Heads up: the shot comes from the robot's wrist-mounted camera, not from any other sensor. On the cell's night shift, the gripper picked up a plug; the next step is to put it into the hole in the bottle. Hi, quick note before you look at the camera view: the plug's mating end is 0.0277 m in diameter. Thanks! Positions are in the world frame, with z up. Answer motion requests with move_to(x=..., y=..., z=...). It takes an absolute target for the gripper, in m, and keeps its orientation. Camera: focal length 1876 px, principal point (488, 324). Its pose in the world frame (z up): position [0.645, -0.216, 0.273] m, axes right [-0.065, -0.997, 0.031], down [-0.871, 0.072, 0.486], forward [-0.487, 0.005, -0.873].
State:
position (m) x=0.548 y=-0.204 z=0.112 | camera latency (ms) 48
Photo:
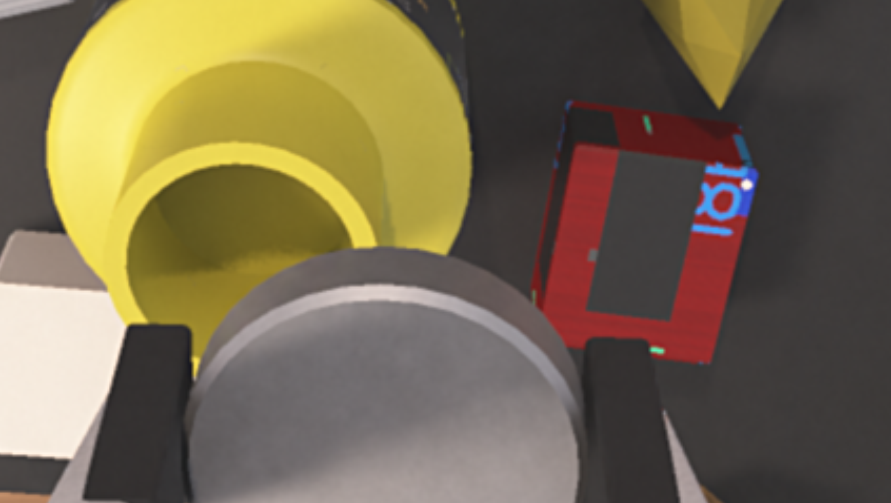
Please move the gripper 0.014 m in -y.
move_to(x=0.548, y=-0.218, z=0.112)
